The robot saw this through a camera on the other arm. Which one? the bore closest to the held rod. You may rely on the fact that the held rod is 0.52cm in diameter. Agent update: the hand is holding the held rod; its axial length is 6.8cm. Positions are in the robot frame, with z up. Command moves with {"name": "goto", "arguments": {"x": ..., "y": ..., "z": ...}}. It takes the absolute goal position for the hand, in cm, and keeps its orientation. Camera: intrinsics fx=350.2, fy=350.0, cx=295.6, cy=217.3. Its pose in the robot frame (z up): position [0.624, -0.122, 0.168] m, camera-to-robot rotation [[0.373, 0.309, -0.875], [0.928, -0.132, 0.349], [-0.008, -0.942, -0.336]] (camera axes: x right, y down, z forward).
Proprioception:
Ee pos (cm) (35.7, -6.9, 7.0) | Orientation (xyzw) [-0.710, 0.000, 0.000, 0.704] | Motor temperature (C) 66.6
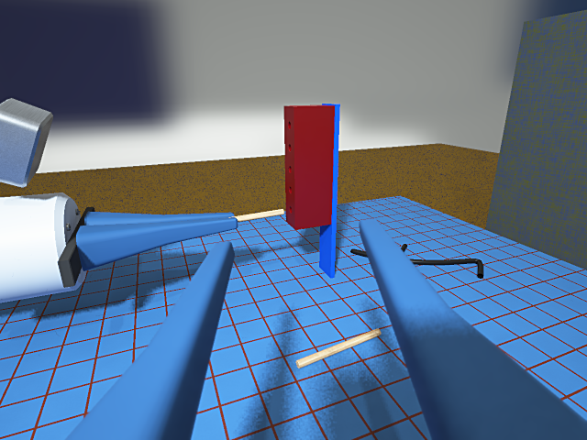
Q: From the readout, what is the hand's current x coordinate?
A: 35.7 cm
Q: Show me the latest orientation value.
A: [-0.710, 0.000, 0.000, 0.704]
